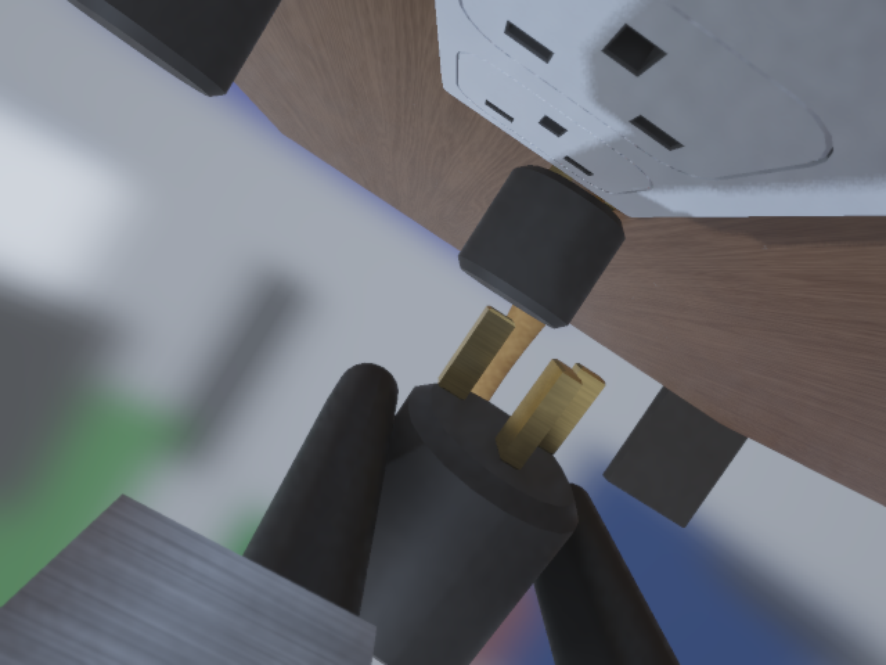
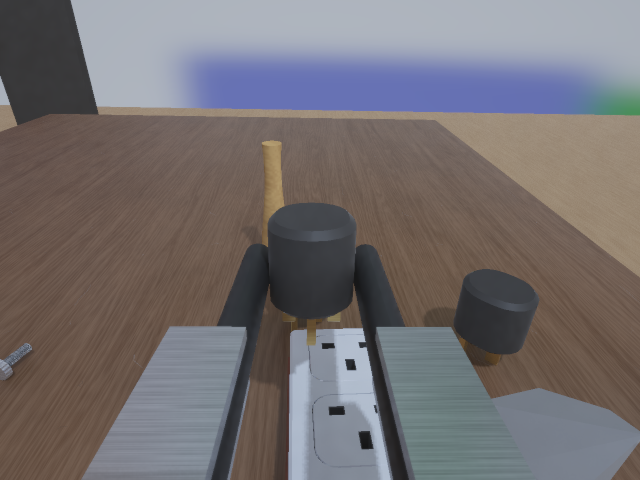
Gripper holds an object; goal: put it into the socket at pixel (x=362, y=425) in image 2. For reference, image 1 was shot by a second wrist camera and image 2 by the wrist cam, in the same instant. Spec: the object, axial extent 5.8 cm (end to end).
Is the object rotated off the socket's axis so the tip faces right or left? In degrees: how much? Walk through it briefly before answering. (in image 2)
Tip at (311, 331)
50 mm back along its center line: (312, 232)
If it were straight, that would be at (311, 232)
The difference has a component of 0.1 px right
At about 2.35 px/mm, that's 0.1 / 2.35 = 0.0 mm
Its tail end leans asin(0.0 / 50) = 0° that way
So: 0°
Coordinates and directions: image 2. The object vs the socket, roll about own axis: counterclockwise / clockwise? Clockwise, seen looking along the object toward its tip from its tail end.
Clockwise
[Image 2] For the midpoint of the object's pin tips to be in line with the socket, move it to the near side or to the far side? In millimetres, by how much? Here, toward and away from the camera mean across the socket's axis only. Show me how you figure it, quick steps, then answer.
Image 2: tip at (311, 331), socket at (362, 425)
Image 1: tip at (558, 356), socket at (612, 70)
Let g be the gap along the axis, d the offset away from image 2's camera, and s the offset to the right in image 2
s ≈ -25.6 mm
In image 2 it looks 37.4 mm out along the axis: 0.68 g + 0.73 d + 0.07 s = 37.4
In image 1 it looks 42.1 mm out along the axis: 0.94 g + 0.32 d - 0.07 s = 42.1
Solving: g = 36.0 mm, d = 20.1 mm
So: 20.1 mm to the near side
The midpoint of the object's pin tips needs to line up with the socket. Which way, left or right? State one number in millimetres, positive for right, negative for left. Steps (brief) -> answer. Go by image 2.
Tip at (311, 331), socket at (362, 425)
Gap along the axis ≈ 35.7 mm
Pushed straight in, it lands at (310, 389)
Its miss has a component of 53.2 px left
Scale that way ≈ 2.08 px/mm
Offset = 53.2 / 2.08 = 25.6 mm
So: 25.6
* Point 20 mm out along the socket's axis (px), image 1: (519, 210)
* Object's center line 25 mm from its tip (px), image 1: (481, 463)
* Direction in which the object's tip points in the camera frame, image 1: [0.54, -0.82, -0.19]
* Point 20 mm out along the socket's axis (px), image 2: (365, 391)
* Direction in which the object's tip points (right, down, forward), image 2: [-0.01, 0.93, 0.38]
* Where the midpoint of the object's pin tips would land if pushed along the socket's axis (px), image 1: (681, 185)
